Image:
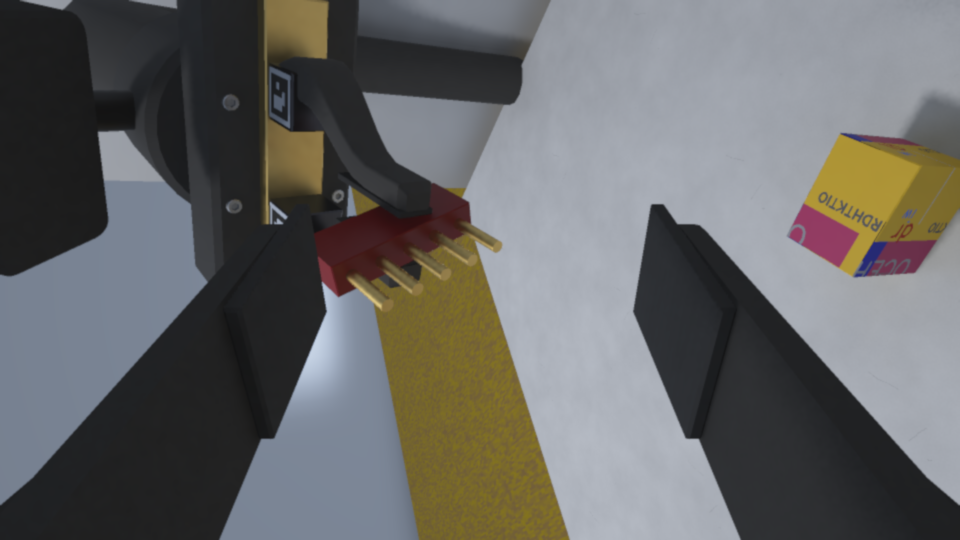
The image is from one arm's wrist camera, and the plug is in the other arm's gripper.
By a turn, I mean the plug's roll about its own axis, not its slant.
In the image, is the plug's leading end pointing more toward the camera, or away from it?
Toward
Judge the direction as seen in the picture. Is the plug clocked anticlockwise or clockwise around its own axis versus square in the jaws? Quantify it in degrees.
Anticlockwise, 16°
